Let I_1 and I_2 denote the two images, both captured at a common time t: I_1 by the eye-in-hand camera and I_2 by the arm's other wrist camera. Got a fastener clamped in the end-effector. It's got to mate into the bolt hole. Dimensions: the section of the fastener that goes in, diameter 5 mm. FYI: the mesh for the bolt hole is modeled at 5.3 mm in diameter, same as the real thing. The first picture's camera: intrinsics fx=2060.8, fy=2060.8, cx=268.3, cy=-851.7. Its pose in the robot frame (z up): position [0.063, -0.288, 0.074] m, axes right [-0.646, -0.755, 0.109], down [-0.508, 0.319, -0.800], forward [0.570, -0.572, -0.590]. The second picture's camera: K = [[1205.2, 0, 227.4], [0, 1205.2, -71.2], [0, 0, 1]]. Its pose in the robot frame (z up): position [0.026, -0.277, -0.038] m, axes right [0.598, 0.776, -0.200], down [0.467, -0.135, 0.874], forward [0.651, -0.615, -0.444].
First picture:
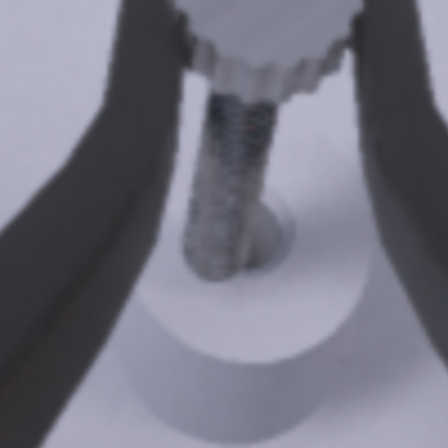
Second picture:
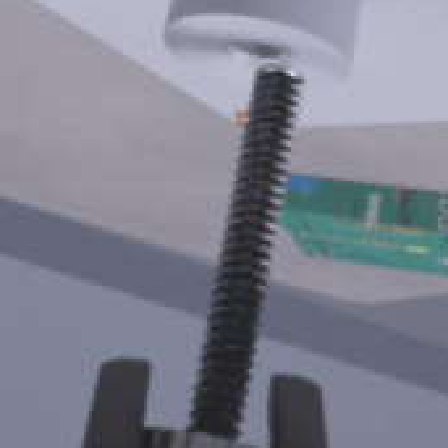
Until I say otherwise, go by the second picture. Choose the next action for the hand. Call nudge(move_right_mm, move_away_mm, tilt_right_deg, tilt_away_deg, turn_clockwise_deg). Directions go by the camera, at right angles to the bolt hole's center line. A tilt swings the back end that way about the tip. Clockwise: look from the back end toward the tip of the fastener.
nudge(-2.6, 2.9, 0, 2, 0)
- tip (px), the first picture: [214, 249]
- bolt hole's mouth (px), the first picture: [247, 227]
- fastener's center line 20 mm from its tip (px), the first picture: [241, 112]
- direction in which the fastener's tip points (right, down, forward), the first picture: [-0.10, 0.78, 0.62]
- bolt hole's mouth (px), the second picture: [256, 55]
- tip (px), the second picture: [280, 74]
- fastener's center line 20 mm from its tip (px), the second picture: [240, 285]
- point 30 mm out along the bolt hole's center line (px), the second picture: [190, 373]
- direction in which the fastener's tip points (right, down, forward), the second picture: [0.19, -0.86, 0.47]
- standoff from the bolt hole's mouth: 2.5 mm
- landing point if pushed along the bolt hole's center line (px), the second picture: [284, 50]
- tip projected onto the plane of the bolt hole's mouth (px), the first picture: [211, 266]

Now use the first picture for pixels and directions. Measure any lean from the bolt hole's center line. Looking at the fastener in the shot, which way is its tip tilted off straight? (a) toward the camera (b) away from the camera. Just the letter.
b

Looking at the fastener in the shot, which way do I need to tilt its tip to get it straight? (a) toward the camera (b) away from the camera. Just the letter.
a
